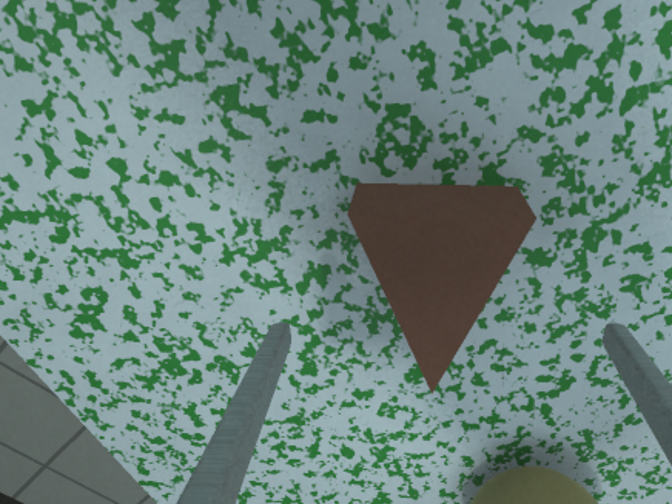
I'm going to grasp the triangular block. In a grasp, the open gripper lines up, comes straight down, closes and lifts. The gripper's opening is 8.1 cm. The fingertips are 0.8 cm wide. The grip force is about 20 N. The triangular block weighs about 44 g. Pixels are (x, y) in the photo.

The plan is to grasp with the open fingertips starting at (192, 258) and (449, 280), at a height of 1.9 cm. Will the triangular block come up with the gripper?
No.
